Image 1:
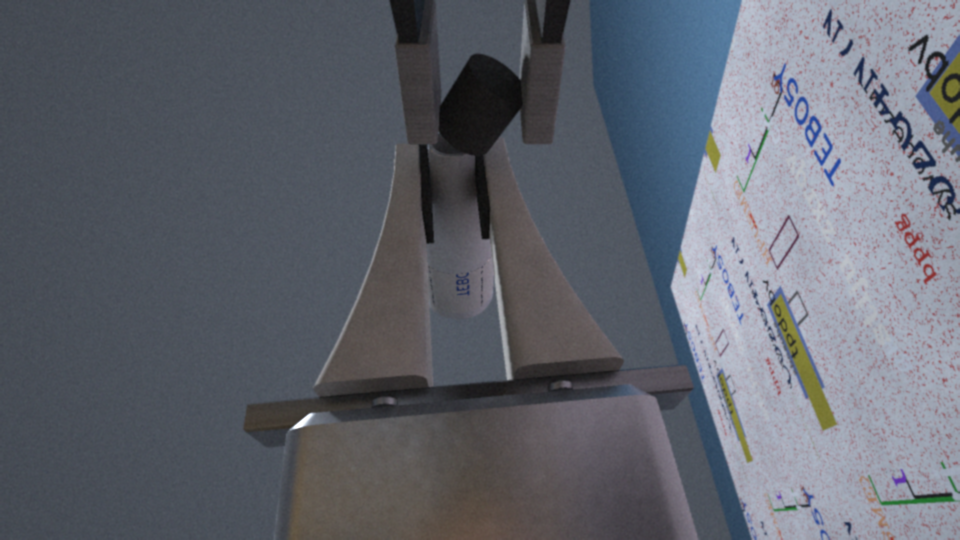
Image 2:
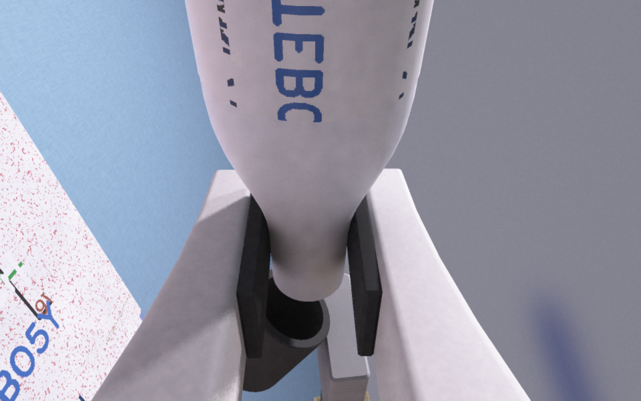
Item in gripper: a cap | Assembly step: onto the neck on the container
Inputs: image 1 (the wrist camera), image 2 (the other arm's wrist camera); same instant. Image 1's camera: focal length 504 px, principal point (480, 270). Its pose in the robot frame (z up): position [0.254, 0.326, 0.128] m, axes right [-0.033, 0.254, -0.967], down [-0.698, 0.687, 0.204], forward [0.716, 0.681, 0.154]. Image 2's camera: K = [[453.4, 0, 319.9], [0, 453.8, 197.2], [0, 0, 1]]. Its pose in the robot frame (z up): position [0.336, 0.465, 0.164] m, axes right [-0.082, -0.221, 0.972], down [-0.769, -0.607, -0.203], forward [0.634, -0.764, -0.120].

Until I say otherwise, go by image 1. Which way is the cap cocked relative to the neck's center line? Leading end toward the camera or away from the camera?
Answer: Away

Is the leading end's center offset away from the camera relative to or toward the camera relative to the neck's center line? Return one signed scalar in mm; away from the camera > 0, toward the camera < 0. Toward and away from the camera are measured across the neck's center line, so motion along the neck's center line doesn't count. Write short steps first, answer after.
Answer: Image 1: leading end at (462, 132), neck at (451, 142)
Image 2: leading end at (292, 306), neck at (308, 271)
Let g be the gap along the axis, d the offset away from image 1's camera, and s the offset to the right in image 1
s ≈ 3.0 mm
In image 1 it looks 2.3 mm out along the axis: 0.81 g + 0.59 d - 0.01 s = 2.3
In image 2 it looks 6.2 mm out along the axis: 0.59 g - 0.8 d + 0.04 s = 6.2
Solving: g = 5.5 mm, d = -3.6 mm
Answer: -3.6

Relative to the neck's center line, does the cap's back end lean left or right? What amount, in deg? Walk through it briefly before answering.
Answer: Leading end at (462, 132)
10 mm back along its center line: (482, 103)
If it were straight, that would be at (461, 98)
The difference has a component of 21.0 px right
At about 4.04 px/mm, that's 21.0 / 4.04 = 5.2 mm
Its back end leans asin(5.2 / 10) = 31° that way, so its leading end points left
Answer: Right, 31°

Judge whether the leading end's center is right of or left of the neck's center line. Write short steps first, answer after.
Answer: Leading end at (462, 132), neck at (451, 142)
Gap along the axis ≈ 5.5 mm
Pushed straight on, it lands at (462, 149)
Its miss has a component of 11.2 px right
Scale that way ≈ 3.68 px/mm
Offset = 11.2 / 3.68 = 3.0 mm
Answer: Right
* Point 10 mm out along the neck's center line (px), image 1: (449, 109)
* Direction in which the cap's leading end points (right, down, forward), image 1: [-0.52, 0.54, 0.66]
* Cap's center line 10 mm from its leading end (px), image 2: (267, 332)
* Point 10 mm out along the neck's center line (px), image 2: (308, 302)
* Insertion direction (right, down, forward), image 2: [0.02, -0.72, -0.70]
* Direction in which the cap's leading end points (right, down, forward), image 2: [0.53, -0.65, -0.54]
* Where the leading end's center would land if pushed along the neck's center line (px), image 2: (292, 288)
